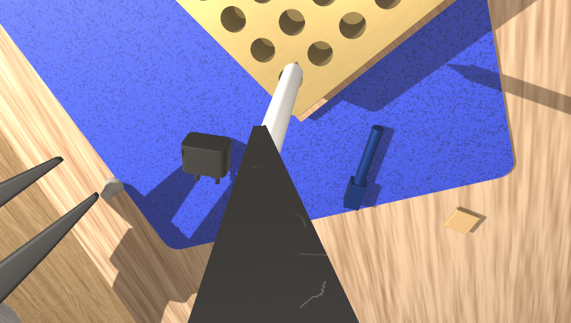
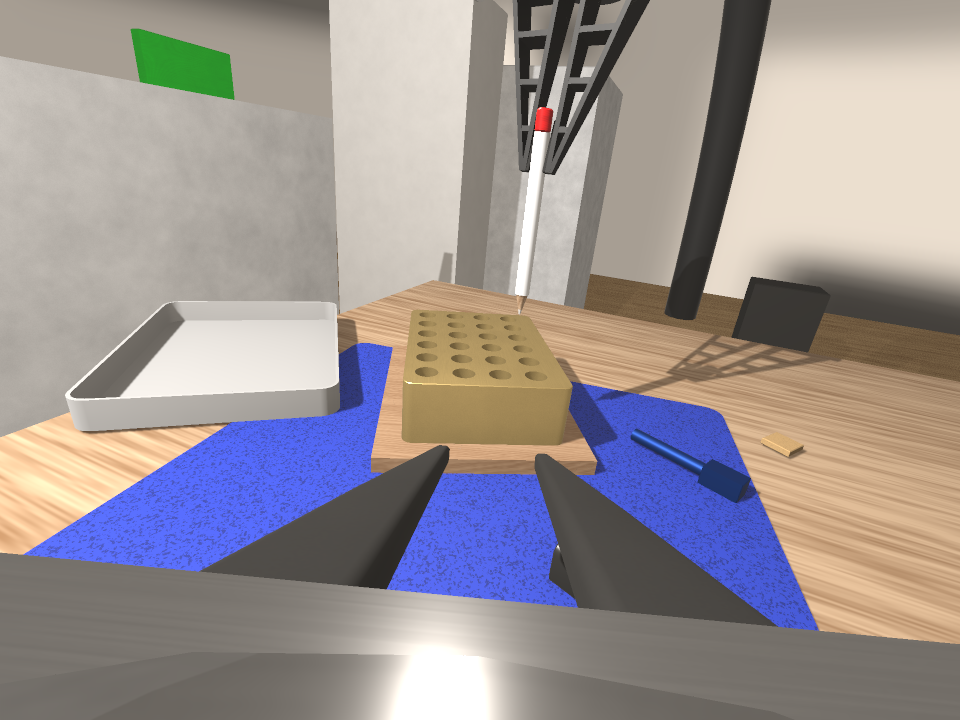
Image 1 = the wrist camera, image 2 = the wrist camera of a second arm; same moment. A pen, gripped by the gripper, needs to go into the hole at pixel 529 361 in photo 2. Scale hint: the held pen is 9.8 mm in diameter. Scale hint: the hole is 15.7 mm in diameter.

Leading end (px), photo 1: (296, 62)
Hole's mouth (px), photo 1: (320, 53)
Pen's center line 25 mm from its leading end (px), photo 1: (290, 80)
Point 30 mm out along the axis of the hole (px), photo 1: (316, 71)
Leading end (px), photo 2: (519, 314)
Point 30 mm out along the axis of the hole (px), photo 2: (534, 323)
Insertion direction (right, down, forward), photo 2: [-0.09, 0.91, 0.40]
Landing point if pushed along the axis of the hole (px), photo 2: (513, 362)
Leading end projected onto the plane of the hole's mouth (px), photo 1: (304, 41)

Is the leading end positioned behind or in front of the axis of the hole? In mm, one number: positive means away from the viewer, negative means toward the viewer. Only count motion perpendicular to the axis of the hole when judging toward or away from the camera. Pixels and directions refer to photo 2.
-4.9

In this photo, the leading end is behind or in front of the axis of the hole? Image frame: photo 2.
In front

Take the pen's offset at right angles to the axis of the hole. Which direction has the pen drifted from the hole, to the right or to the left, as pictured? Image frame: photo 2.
It has drifted to the left.

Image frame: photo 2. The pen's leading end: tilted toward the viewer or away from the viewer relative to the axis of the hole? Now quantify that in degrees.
0°
